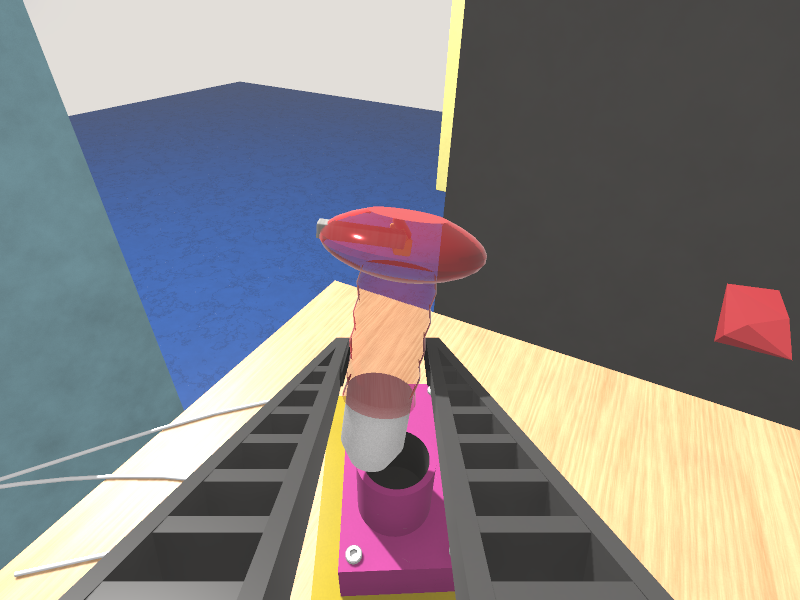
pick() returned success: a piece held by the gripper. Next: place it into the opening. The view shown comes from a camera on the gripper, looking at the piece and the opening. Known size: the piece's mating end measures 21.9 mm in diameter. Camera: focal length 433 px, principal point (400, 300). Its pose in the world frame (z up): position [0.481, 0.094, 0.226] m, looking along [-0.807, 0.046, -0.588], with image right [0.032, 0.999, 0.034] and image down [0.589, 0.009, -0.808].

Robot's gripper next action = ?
Swing the piece's back end 7.0 degrees to the left and 16.8 degrees nearer to the camera, pivoting on its tip. Shift the piece 9.6 mm to the right and 5.2 mm further from the camera. Then guide it straight in.
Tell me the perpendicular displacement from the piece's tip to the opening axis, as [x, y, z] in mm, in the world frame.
[-5.0, 9.7, 0.0]
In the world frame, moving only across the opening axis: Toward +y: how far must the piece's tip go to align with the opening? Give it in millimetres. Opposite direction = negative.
9.7
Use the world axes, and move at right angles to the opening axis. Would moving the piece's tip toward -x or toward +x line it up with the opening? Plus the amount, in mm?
-x, 5.0 mm
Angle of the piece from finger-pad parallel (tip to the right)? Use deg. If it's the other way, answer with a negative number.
-8.7
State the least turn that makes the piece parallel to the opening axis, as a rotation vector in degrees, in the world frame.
[7, 17, 0]
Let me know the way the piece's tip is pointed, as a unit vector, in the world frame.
[0.28, -0.13, -0.95]
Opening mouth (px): (396, 457)
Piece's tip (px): (369, 457)
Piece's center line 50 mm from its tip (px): (390, 328)
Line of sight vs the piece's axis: 50.8 degrees
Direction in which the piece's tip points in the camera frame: [-0.15, 0.93, 0.32]
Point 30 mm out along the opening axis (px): (398, 404)
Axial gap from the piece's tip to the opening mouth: 7.6 mm
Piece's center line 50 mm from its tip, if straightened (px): (368, 353)
